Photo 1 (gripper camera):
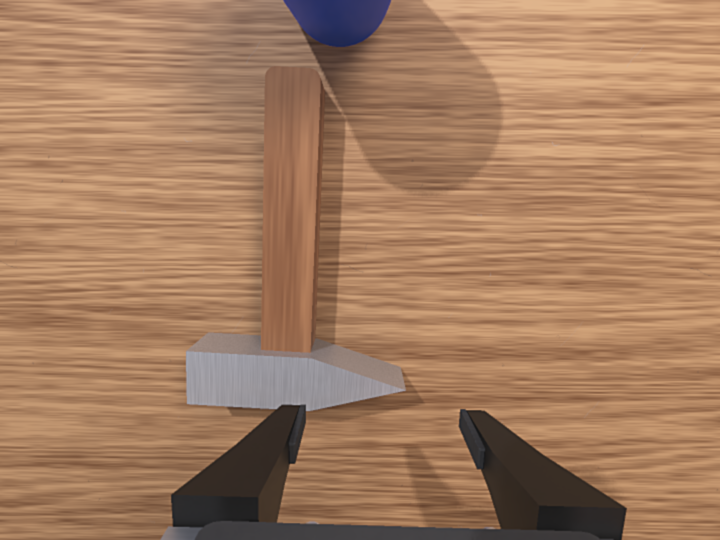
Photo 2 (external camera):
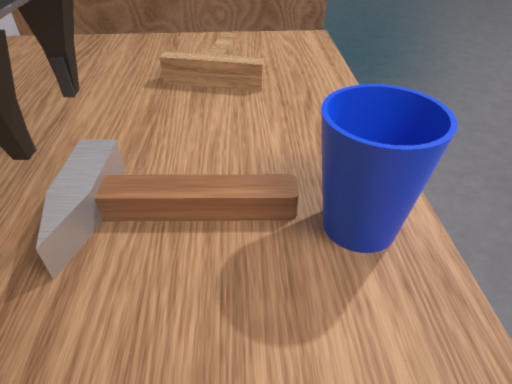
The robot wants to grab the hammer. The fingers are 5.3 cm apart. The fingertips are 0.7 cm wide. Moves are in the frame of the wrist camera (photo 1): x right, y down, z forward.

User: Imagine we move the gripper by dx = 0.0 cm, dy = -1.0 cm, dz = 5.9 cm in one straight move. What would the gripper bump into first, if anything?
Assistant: Nothing
